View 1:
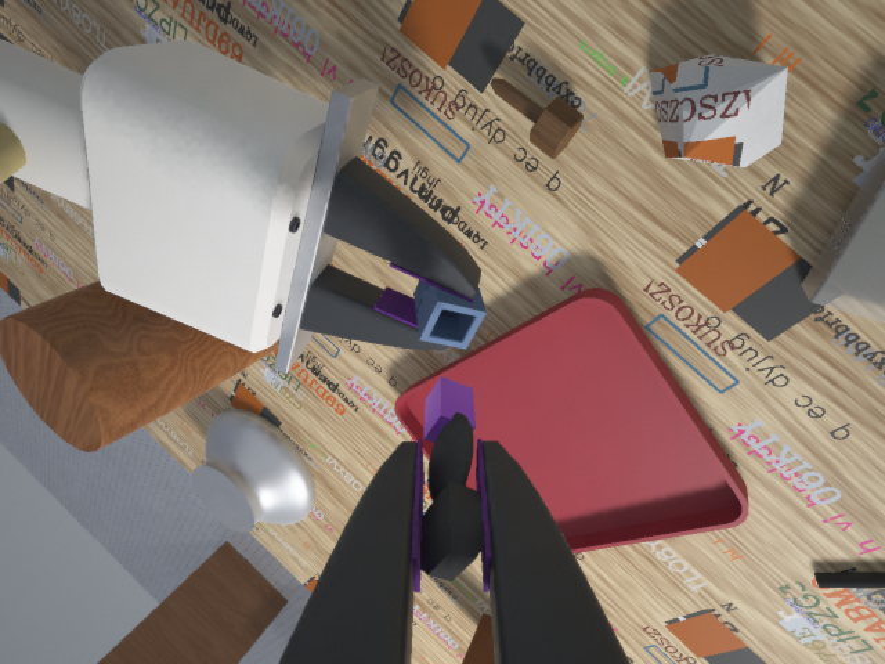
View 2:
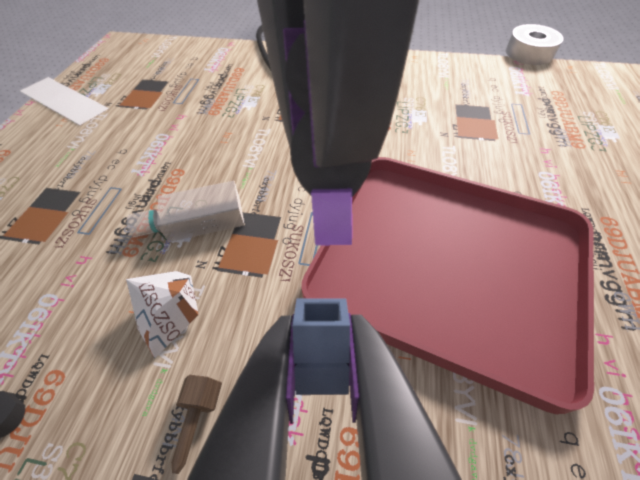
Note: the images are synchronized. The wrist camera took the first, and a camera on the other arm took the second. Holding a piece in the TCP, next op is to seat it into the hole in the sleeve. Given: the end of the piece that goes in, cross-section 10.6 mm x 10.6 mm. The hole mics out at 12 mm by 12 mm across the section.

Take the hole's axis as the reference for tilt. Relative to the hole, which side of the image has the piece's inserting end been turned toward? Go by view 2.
Right
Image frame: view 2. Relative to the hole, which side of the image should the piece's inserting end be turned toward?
Left
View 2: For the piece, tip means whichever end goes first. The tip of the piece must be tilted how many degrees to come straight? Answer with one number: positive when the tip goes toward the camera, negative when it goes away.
+9°
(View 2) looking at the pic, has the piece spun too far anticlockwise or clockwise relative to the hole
clockwise
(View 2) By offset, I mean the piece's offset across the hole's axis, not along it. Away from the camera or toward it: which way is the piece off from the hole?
toward
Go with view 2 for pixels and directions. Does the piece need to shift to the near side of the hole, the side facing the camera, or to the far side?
far
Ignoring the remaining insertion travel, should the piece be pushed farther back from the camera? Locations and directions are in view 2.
Yes.
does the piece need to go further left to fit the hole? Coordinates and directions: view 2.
yes
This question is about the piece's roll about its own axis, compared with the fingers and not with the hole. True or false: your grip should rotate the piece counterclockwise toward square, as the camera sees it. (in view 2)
True
